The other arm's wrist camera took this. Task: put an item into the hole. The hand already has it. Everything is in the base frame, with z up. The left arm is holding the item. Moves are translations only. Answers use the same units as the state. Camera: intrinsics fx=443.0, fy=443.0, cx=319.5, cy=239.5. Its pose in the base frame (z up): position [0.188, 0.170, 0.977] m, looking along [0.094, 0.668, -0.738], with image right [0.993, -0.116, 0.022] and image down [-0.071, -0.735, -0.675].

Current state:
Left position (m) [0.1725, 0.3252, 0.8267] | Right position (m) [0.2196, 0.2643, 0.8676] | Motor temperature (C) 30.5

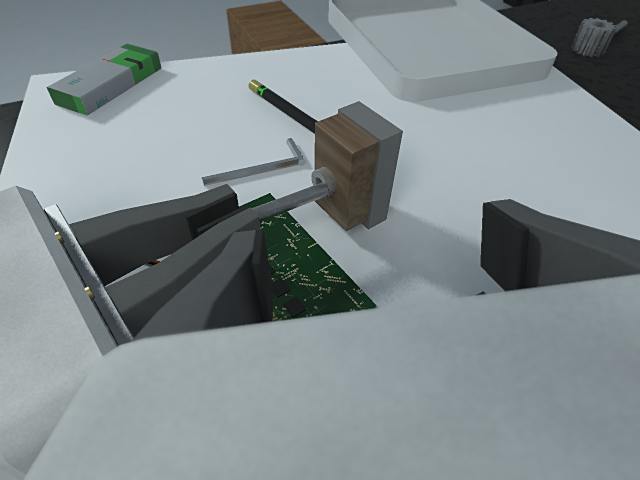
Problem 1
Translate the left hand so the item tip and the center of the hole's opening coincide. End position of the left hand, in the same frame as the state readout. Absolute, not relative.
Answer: [0.1702, 0.3302, 0.8257]
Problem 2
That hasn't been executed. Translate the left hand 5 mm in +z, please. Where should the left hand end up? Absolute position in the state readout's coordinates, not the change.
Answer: [0.1725, 0.3252, 0.8317]
